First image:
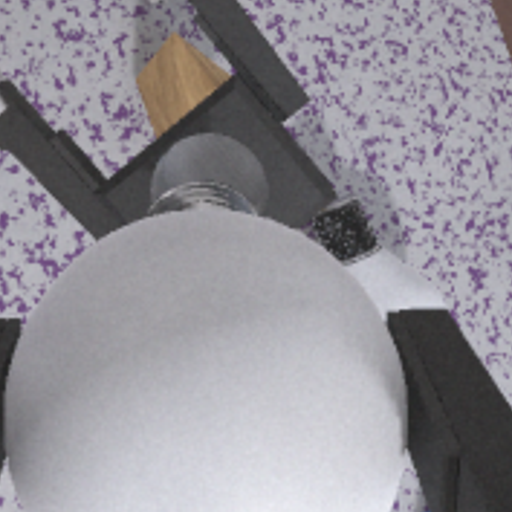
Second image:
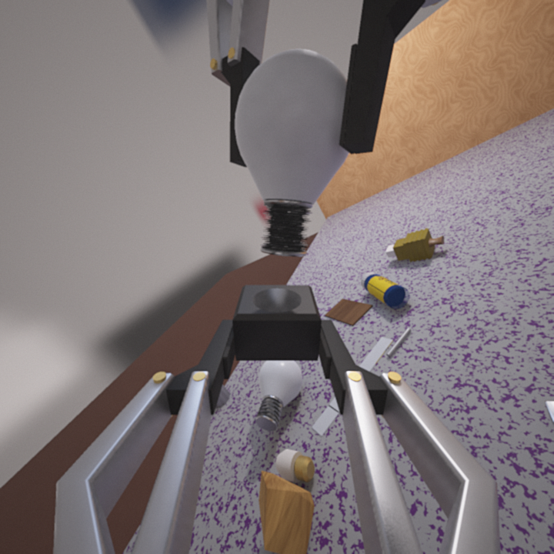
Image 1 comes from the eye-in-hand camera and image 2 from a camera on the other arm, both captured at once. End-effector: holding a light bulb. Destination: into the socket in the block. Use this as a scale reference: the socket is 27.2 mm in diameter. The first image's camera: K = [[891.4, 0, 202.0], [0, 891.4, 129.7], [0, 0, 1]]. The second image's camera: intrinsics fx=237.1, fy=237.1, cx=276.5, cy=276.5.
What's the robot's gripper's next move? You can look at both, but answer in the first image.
Swing the light bulb's rear end 4 degrees to the left and 12 degrees toward the top of the picture, pivoting on its leading end. Shift the light bulb 5 mm toward the top of the picture. Then push it straight in.
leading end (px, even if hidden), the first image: (202, 236)
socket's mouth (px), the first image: (209, 191)
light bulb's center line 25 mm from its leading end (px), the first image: (203, 293)
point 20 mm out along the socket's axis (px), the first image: (204, 206)
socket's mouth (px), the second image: (277, 299)
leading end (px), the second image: (283, 253)
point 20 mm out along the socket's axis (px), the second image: (277, 265)
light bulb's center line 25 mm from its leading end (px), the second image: (288, 204)
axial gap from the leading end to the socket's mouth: 25 mm
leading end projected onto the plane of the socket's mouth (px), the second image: (283, 295)
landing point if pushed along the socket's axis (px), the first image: (208, 213)

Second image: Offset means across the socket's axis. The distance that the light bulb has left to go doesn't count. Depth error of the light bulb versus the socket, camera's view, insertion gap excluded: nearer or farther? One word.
farther

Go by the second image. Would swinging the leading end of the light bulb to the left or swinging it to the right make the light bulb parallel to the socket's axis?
right

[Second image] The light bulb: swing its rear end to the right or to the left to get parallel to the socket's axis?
left
